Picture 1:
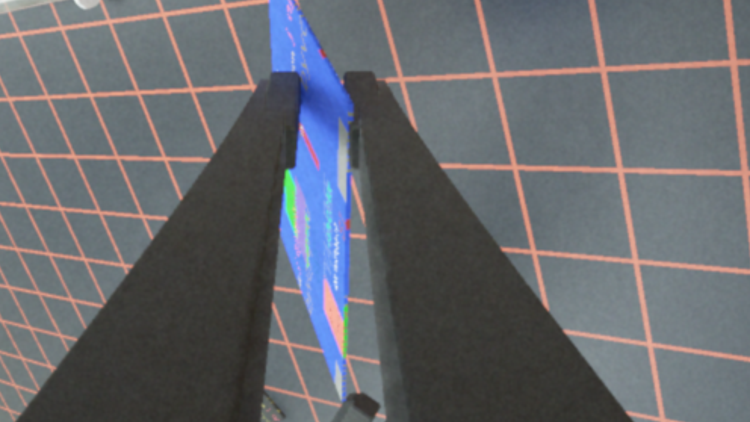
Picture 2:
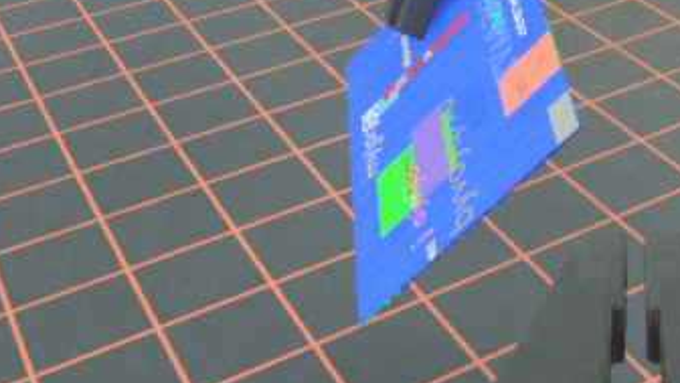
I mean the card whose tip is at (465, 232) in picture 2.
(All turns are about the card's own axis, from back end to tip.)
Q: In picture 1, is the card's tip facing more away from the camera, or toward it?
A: away
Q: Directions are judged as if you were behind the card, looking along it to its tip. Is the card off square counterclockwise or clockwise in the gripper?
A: counterclockwise
